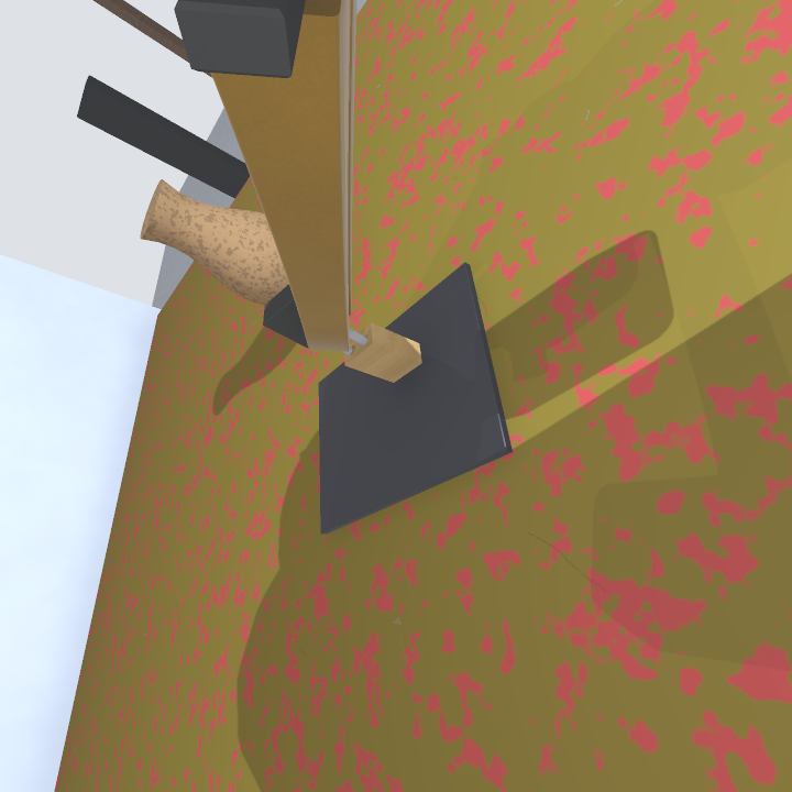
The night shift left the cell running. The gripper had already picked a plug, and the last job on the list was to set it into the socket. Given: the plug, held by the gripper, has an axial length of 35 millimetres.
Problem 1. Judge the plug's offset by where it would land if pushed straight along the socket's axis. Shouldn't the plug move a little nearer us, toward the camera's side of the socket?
No

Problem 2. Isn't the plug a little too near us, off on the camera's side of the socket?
Yes

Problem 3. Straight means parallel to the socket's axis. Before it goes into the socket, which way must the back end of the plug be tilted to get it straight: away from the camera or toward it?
The back end must be tilted 4.1° away from the camera.

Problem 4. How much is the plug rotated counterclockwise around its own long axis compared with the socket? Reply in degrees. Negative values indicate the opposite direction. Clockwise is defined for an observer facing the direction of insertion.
1.0

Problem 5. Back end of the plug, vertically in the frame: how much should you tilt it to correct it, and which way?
6.9°, down

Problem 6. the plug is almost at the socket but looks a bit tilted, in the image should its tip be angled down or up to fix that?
its tip should be angled up.
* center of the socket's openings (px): (357, 344)
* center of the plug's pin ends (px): (356, 346)
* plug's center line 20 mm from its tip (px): (315, 322)
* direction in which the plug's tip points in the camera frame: [0.68, 0.35, 0.65]

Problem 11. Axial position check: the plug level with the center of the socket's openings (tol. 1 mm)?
yes
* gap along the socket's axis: 0.9 mm
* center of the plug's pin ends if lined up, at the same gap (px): (355, 343)
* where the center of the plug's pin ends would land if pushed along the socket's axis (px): (358, 347)
